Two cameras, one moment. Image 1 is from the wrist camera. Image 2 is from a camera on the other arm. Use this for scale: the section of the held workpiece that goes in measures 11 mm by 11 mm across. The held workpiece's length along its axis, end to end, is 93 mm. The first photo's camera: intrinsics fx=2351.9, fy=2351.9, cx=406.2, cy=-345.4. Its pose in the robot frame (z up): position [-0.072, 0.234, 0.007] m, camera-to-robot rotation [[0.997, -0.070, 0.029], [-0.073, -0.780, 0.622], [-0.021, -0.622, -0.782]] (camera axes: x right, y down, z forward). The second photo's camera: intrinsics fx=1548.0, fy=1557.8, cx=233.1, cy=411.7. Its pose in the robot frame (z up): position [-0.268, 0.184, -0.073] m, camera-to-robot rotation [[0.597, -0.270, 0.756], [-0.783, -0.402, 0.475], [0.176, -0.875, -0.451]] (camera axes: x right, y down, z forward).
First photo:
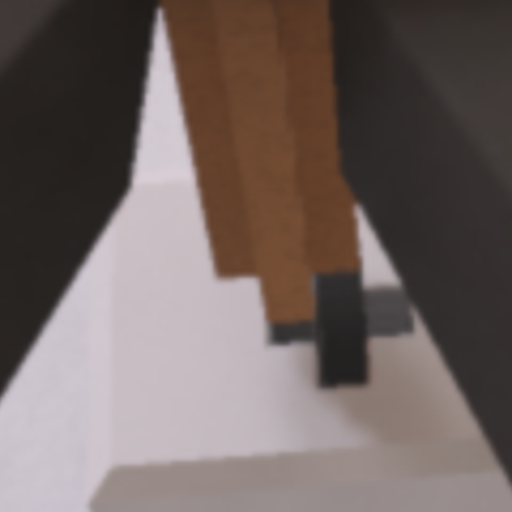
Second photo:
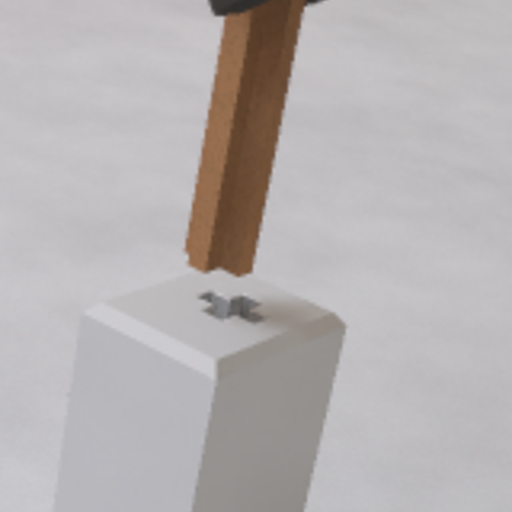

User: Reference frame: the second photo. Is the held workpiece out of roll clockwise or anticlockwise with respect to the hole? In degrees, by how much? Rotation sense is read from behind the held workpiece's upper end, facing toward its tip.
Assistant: 1° clockwise
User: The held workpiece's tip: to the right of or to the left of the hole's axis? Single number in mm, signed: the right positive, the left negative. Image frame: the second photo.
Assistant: -4
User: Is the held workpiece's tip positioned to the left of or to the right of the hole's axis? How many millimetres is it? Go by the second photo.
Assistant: 4 mm left
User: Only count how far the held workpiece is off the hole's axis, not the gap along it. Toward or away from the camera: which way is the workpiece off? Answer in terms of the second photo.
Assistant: Toward the camera
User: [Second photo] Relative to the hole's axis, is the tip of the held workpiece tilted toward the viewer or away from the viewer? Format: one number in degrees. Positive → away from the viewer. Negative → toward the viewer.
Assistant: 0
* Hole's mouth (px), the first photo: (339, 314)
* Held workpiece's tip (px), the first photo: (287, 252)
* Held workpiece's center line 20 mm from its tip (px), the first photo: (270, 132)
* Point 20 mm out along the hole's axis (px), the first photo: (327, 202)
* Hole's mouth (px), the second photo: (232, 306)
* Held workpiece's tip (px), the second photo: (217, 262)
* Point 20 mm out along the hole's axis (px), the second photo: (255, 189)
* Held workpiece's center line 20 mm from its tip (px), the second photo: (240, 140)
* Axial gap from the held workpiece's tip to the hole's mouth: 8 mm
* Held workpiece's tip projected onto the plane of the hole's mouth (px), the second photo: (209, 307)
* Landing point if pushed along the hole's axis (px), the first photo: (293, 294)
